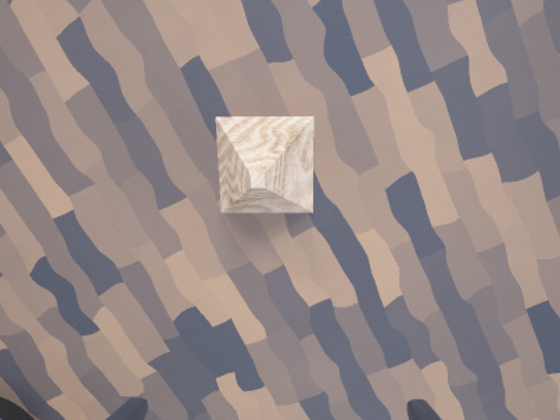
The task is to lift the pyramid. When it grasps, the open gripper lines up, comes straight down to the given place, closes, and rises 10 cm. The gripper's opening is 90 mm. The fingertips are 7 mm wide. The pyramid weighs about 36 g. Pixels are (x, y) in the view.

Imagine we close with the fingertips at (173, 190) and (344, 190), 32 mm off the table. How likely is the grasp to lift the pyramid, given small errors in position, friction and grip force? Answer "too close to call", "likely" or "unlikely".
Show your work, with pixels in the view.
Way in: clear.
The fingers overlap it by 17 mm from their tips.
Width at the pads: 24 mm
Once gripped, the pads press on it about 25° from head-on.
Weight: about 36 g
Center of mass: (263, 169), 8 mm horizontally from the middle of where it's gripped
The pads can hold that.
Answer: likely
